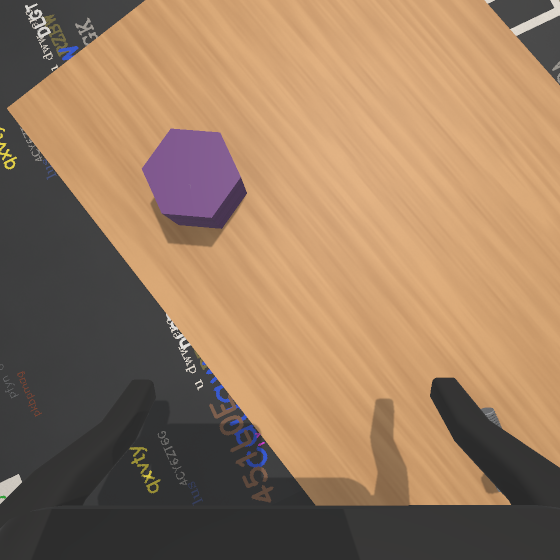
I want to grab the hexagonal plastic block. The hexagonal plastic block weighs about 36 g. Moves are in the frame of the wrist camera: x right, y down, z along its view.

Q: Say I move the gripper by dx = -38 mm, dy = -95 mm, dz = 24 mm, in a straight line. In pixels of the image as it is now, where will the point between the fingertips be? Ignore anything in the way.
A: (206, 161)

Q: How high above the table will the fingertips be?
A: 36 mm

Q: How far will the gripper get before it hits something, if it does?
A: All the way

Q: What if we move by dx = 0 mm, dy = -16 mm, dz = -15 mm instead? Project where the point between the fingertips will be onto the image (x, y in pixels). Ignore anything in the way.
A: (293, 357)

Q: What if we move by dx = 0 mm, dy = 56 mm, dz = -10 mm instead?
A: (291, 555)

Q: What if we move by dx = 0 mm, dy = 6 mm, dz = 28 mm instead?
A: (290, 383)

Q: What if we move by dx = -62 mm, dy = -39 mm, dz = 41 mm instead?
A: (163, 286)

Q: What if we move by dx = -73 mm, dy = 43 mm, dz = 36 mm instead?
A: (138, 456)

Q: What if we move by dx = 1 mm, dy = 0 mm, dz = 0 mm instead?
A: (293, 390)

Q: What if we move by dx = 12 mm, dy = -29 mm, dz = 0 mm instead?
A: (324, 315)

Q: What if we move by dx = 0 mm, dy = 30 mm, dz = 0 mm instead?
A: (291, 468)
